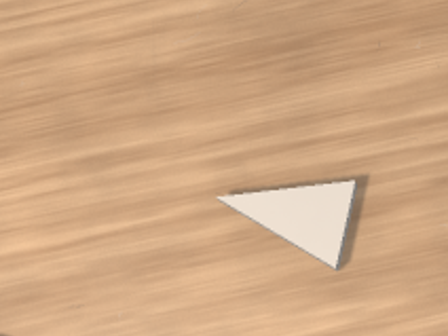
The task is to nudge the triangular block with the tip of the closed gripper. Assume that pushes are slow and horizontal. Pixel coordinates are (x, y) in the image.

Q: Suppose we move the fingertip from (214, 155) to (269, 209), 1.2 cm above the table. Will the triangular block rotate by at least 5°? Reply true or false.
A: true
